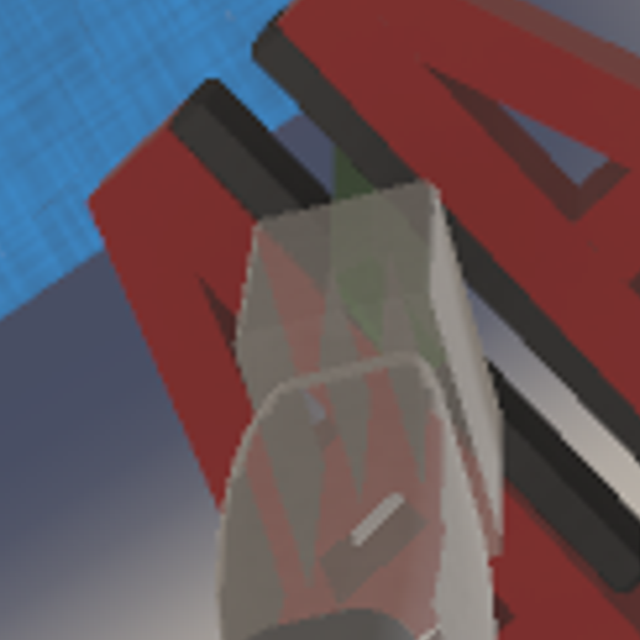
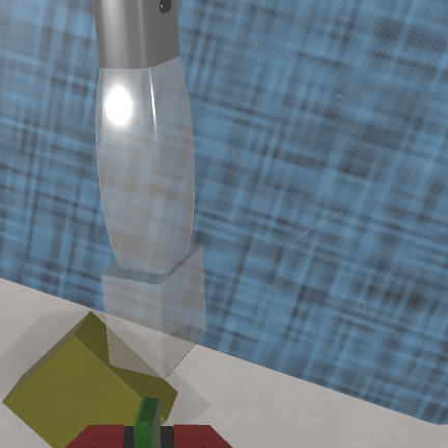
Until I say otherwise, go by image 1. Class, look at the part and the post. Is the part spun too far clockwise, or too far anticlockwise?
clockwise
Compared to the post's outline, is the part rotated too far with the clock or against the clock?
with
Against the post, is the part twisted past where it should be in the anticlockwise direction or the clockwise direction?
clockwise
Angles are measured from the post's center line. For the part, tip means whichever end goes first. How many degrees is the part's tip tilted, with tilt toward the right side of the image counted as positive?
1.8°
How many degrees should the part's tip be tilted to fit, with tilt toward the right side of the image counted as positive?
-1.8°
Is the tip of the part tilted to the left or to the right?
The tip is tilted to the right.
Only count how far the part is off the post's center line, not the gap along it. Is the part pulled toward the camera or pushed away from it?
pulled
